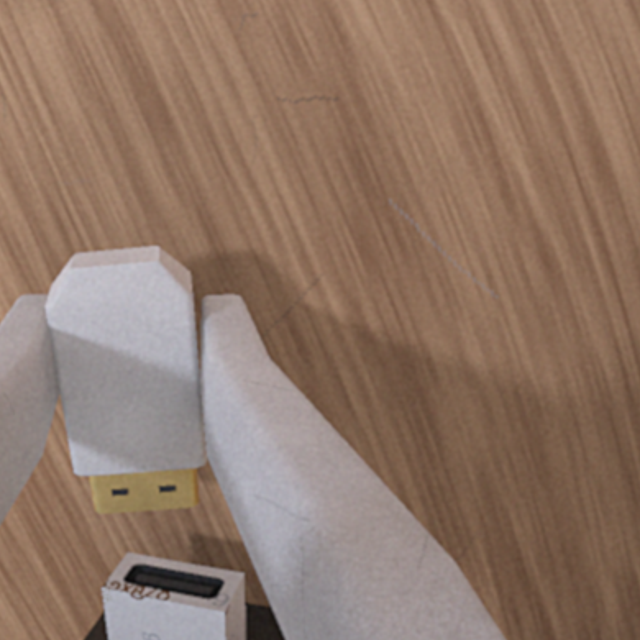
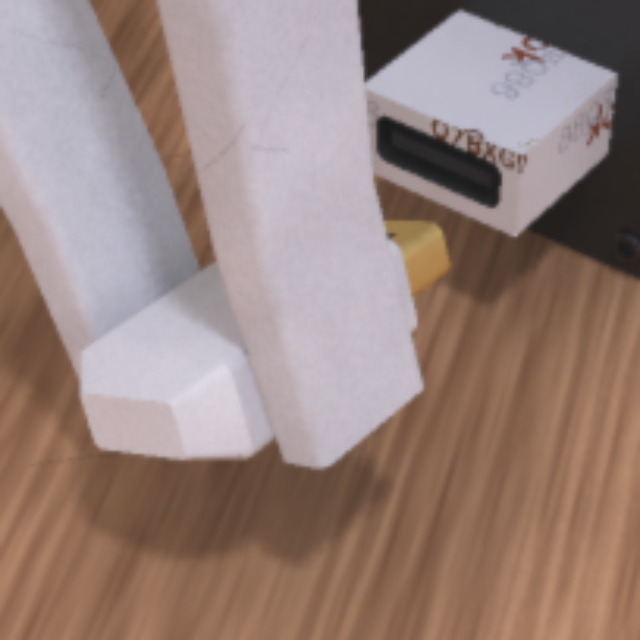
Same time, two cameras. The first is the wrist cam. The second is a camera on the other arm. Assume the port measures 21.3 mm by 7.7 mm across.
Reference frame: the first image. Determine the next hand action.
Tilt the grasped cable plug's rear end 2° right and 5° farther from the camera, pivoting on its tip. Turn it 22° clockwise, as seen from its rear end. Move the grasped cable plug 4 mm right and 2 mm closer to the camera. Then guide it straight in.
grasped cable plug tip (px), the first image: (147, 500)
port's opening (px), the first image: (173, 581)
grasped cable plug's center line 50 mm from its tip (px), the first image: (117, 270)
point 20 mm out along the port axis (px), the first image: (167, 502)
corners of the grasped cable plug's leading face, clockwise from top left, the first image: (96, 492), (198, 485), (199, 507), (94, 515)
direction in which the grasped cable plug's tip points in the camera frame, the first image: [0.09, 0.92, 0.38]
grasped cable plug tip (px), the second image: (384, 245)
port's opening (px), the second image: (437, 161)
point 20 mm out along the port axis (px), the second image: (354, 231)
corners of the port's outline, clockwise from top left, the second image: (376, 111), (502, 166), (499, 212), (375, 157)
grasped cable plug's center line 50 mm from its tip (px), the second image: (145, 416)
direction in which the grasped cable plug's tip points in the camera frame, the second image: [0.58, -0.52, 0.62]
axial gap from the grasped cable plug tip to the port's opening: 19 mm
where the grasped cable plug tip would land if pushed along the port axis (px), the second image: (465, 176)
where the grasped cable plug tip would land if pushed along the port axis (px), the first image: (153, 576)
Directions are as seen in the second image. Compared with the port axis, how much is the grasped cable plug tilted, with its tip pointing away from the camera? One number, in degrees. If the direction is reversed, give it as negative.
4
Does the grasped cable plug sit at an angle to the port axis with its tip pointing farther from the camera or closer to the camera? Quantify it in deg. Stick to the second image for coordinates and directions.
farther, 4°
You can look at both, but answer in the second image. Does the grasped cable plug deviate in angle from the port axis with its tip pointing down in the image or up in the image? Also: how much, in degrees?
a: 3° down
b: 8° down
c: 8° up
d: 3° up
a
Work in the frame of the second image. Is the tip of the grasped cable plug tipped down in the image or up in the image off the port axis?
down
